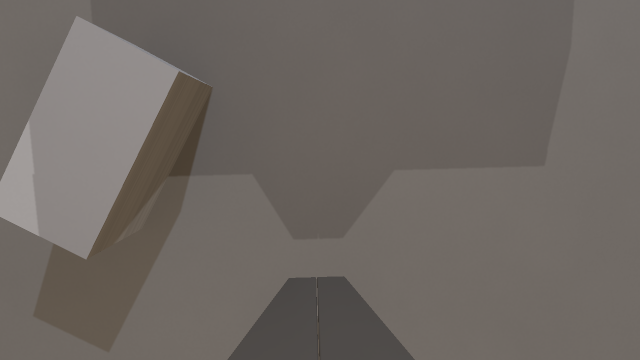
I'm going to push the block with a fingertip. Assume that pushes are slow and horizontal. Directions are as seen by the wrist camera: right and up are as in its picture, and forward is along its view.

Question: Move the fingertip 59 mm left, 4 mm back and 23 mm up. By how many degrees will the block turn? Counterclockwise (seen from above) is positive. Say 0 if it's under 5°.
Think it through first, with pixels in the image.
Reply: The push goes from [316, 284] to [85, 199].
In the image, it goes mostly left.
The center of mass is at [114, 140].
The push's line passes below the center of mass.
Pushing left, below the center of mass, turns it clockwise.
Answer: -36
